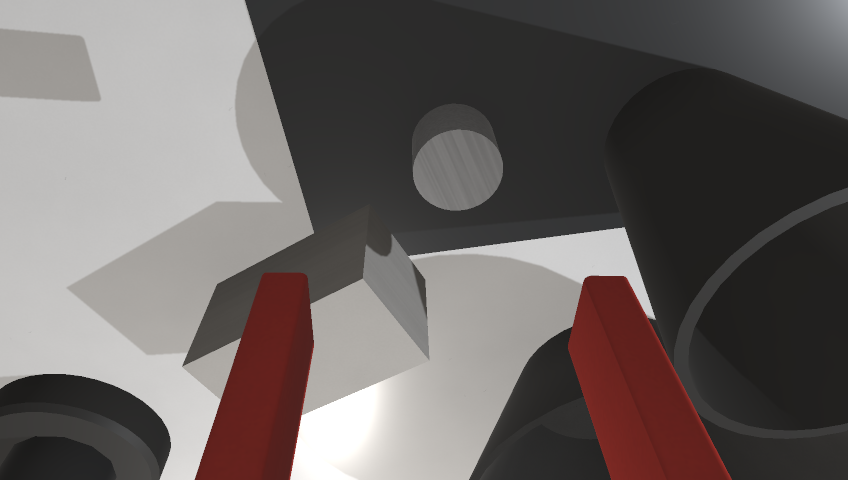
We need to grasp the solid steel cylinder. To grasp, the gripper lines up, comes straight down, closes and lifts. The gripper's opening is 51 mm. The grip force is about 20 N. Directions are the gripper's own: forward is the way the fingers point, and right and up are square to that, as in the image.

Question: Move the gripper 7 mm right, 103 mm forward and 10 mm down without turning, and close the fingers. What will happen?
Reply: It's held firmly, and lifts cleanly.

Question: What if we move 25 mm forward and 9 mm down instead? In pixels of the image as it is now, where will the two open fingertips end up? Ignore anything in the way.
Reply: (328, 271) and (543, 273)

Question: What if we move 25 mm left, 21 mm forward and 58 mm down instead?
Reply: (245, 419) and (430, 419)

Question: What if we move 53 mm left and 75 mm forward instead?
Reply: (163, 141) and (338, 145)

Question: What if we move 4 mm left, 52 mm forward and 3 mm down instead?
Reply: (323, 192) and (511, 195)

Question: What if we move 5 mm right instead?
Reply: (336, 312) and (599, 314)

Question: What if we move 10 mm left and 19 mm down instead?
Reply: (267, 381) and (510, 382)

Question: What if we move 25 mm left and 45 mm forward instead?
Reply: (233, 194) and (435, 197)
